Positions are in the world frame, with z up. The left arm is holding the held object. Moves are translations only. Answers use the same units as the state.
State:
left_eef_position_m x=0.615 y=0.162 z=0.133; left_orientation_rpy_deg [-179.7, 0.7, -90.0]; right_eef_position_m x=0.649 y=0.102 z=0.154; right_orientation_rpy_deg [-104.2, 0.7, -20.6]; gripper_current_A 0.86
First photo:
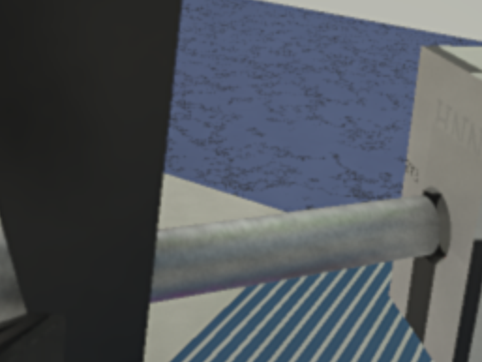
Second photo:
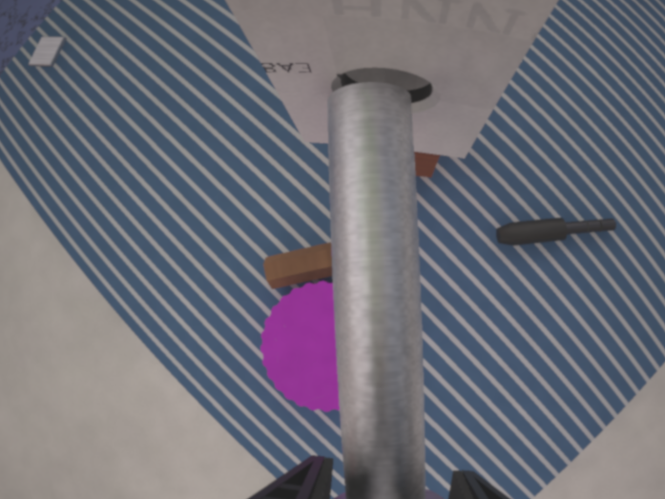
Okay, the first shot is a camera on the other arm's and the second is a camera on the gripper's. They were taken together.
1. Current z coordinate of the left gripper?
0.133 m
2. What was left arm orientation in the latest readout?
[-179.7, 0.7, -90.0]
